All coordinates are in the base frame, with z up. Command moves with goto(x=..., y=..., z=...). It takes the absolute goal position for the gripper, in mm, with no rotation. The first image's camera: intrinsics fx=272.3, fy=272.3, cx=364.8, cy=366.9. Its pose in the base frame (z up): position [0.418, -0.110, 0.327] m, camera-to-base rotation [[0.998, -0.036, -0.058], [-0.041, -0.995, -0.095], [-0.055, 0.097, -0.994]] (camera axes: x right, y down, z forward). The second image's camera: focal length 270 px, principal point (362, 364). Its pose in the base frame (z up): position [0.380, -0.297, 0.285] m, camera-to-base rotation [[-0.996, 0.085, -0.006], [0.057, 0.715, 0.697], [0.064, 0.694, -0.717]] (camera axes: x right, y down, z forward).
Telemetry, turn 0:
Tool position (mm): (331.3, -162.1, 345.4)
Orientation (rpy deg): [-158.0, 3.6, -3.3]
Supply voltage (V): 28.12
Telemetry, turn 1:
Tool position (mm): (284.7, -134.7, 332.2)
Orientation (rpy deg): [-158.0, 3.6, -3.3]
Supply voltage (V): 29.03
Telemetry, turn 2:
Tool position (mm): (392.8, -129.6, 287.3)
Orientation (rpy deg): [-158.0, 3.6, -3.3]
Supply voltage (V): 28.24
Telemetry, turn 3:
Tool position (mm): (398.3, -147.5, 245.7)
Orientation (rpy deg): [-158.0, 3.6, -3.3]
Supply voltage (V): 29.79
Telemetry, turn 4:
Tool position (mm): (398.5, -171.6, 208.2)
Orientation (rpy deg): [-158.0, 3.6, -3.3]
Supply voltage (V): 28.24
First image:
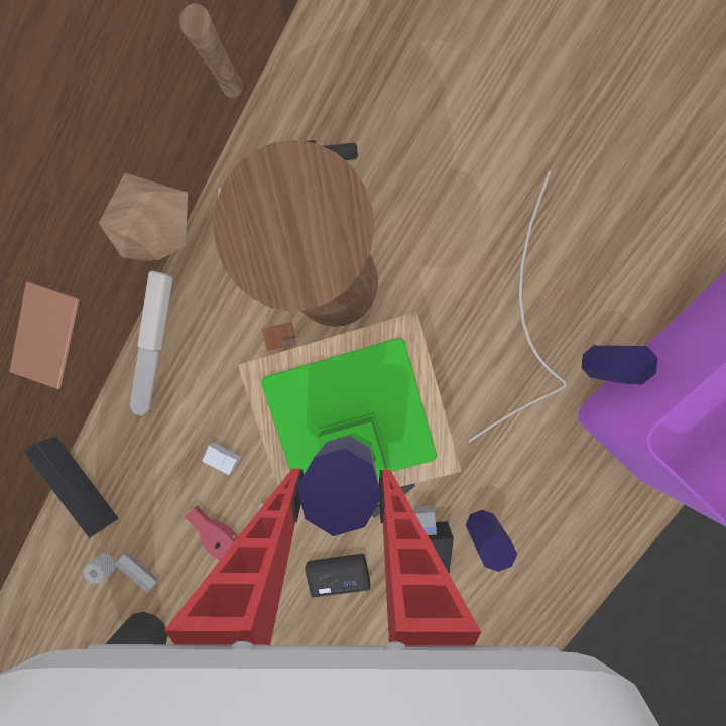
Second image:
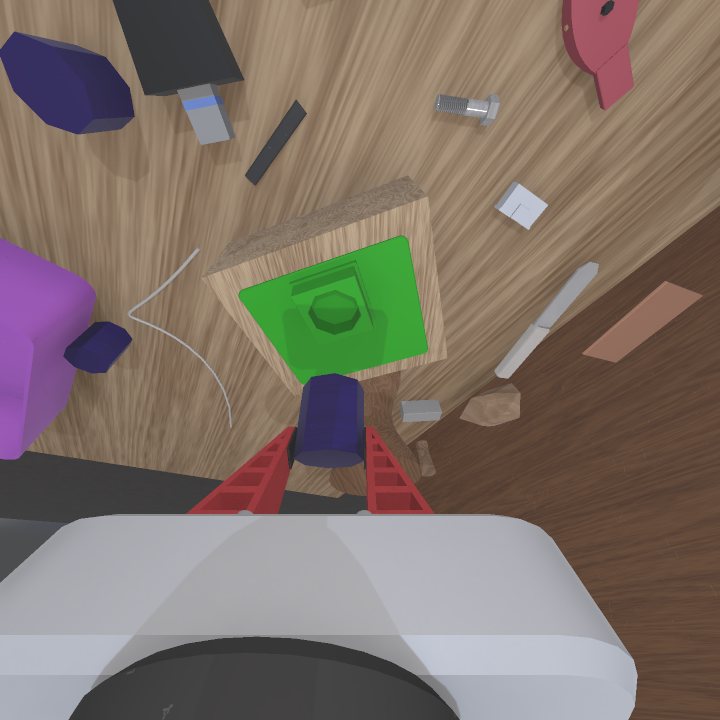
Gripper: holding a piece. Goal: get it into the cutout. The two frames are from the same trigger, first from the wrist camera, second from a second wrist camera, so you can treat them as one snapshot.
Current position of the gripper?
(398.5, -171.6, 208.2)
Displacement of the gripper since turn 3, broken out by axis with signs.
(0.2, -24.1, -37.5)
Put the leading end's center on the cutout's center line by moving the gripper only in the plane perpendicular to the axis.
goto(x=396.4, y=-188.0, z=208.2)
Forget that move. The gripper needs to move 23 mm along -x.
goto(x=375.5, y=-171.6, z=208.2)
